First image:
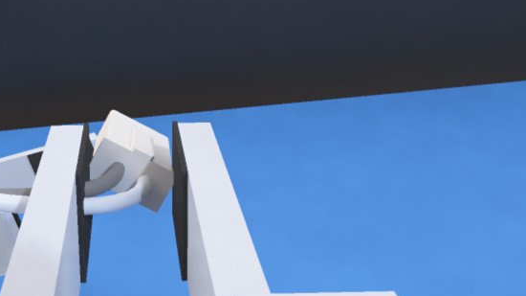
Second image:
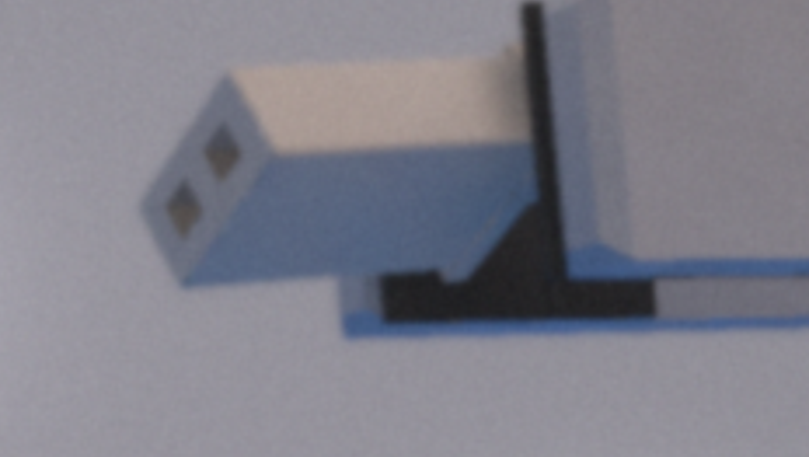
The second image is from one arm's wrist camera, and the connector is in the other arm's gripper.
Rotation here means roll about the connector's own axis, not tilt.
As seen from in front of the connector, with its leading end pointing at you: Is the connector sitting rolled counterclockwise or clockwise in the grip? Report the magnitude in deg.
counterclockwise, 29°

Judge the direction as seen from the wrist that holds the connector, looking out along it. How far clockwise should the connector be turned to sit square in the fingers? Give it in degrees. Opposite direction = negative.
-29

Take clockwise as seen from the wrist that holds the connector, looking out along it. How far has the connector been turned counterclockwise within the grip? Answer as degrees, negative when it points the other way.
-29
